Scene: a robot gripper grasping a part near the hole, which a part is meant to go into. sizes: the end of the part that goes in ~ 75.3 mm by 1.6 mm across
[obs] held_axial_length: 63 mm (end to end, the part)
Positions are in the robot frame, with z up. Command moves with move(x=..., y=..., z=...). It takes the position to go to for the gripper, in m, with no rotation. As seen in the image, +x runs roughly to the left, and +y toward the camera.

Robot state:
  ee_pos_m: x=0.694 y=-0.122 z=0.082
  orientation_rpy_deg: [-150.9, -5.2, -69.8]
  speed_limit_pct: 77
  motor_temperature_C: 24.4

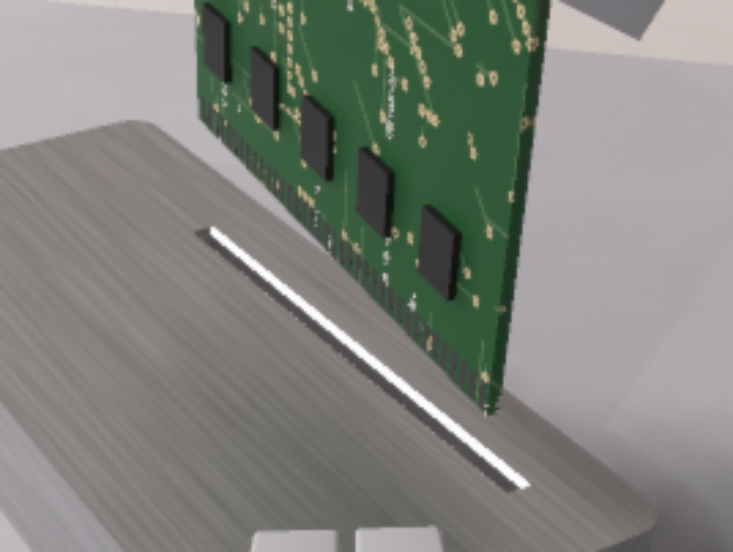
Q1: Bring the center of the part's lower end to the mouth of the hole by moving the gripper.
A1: move(x=0.693, y=-0.120, z=0.070)
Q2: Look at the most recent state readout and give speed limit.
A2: 77%
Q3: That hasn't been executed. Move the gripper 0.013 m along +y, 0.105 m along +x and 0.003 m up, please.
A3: move(x=0.799, y=-0.109, z=0.085)
